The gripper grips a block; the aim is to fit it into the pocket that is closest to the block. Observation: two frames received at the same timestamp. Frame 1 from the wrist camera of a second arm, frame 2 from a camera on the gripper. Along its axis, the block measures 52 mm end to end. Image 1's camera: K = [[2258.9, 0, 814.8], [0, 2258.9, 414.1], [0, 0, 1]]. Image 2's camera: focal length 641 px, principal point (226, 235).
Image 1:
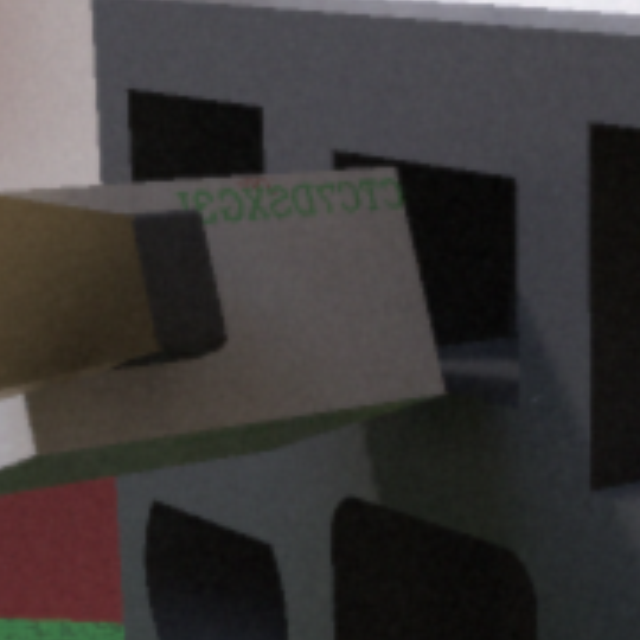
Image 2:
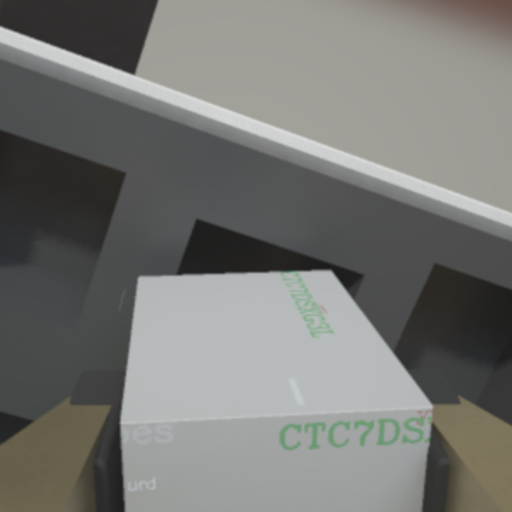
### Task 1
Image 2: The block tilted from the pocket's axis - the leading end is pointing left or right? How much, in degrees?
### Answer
2° left

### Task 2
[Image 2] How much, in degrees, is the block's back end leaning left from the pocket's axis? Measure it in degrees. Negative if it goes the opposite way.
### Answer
-2

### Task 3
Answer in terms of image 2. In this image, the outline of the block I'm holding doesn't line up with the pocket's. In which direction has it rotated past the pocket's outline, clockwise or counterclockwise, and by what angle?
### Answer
Counterclockwise, 20°.

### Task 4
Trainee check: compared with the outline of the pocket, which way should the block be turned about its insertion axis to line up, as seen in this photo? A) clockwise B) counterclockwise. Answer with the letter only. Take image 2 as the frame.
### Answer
A

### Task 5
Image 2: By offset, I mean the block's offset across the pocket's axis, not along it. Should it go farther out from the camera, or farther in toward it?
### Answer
Farther in toward the camera, 1.5 mm.

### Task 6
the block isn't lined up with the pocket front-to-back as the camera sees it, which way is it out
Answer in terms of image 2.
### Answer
back, away from the camera

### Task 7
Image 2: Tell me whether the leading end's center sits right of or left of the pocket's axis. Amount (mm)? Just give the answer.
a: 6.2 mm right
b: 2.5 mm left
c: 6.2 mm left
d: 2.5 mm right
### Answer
c

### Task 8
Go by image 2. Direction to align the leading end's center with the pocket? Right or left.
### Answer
right
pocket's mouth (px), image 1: (422, 275)
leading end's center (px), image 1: (332, 314)
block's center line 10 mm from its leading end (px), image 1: (262, 323)
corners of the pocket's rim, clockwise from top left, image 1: (332, 149), (516, 177), (519, 410), (338, 361)
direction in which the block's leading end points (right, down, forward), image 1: [0.68, -0.13, 0.72]
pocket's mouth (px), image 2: (259, 304)
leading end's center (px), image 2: (235, 337)
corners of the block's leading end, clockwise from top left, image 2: (138, 276), (330, 270), (325, 392), (143, 401)
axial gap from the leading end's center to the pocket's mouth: 10.3 mm
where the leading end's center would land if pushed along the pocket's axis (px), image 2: (232, 316)
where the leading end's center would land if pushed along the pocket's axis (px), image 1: (402, 305)

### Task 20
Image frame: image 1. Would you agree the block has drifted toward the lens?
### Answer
No

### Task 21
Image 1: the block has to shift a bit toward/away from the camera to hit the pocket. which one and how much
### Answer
toward, 5.3 mm

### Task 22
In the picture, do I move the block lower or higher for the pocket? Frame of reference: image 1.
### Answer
Move it higher in the picture.

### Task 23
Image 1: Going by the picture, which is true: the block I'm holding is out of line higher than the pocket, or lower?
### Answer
lower
